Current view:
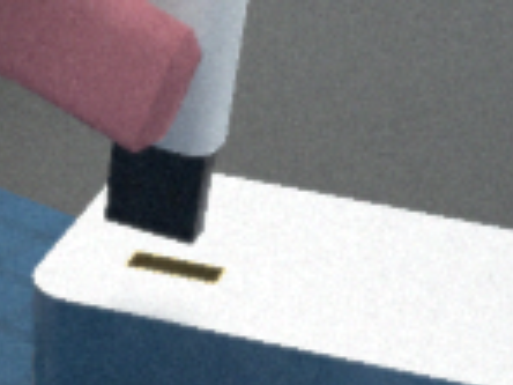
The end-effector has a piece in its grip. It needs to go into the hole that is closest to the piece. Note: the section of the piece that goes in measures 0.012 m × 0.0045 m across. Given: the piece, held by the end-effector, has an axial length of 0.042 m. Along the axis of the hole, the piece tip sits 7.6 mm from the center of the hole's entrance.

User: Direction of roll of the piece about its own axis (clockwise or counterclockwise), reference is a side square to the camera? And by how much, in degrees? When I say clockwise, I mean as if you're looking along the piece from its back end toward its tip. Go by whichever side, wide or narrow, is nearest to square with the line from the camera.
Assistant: clockwise, 17°
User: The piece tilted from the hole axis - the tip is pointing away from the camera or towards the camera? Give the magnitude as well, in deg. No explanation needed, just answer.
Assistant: away, 1°
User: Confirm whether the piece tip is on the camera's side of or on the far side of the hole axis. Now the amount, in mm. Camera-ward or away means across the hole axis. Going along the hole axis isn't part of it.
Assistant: camera's side, 4.9 mm
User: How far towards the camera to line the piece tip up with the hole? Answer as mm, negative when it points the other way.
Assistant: -4.9
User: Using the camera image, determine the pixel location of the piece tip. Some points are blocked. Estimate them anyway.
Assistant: (153, 227)
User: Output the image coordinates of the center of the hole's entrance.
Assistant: (175, 267)
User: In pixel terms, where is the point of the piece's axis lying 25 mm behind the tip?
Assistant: (180, 26)
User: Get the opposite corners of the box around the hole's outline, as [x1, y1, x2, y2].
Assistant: [125, 250, 226, 284]
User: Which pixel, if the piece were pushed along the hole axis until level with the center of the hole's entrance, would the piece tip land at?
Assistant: (149, 283)
